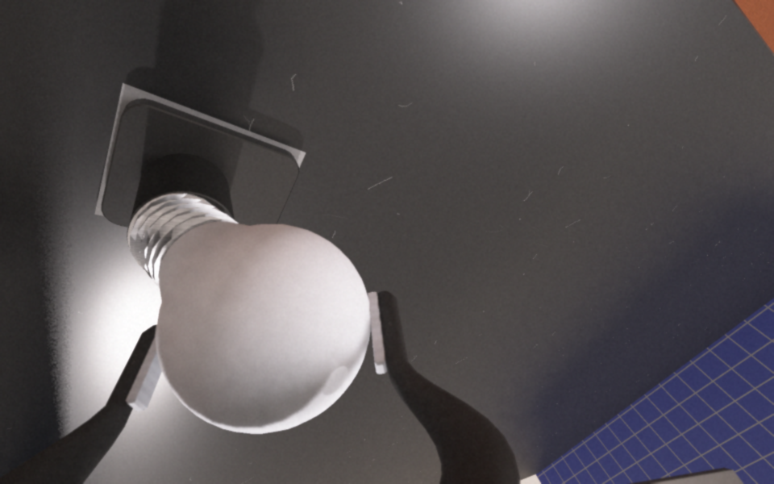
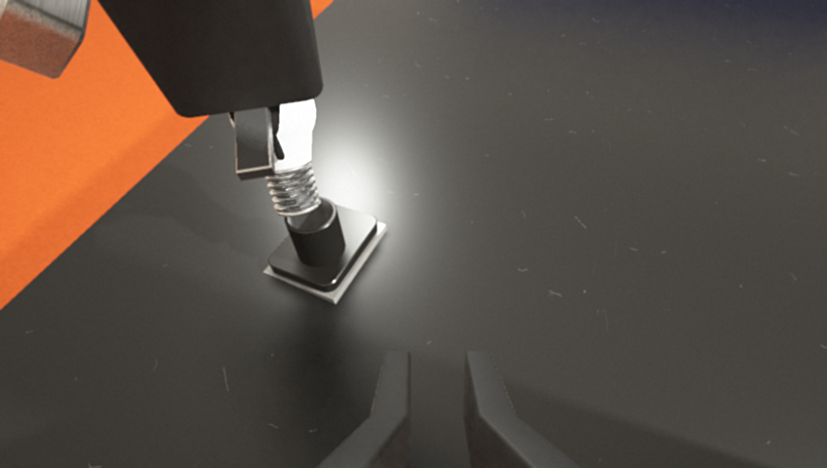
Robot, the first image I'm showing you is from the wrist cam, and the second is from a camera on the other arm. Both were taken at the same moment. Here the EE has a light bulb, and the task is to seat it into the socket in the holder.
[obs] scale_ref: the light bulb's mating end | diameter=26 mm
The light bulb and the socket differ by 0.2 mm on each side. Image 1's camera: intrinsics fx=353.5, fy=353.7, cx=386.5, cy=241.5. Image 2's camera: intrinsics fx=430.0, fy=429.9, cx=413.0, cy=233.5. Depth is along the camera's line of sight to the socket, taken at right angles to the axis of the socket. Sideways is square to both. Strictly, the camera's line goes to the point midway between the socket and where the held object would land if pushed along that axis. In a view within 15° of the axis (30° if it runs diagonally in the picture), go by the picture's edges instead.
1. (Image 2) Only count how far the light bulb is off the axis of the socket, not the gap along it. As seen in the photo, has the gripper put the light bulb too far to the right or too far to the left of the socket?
It has put it too far to the left.
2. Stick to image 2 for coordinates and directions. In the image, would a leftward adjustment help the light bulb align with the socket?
No
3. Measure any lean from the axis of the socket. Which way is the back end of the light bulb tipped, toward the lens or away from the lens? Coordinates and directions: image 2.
Away from the lens
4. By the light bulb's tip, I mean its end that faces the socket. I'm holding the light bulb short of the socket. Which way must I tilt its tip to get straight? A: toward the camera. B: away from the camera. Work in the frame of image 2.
B
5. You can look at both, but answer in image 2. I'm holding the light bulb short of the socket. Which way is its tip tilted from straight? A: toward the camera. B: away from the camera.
A
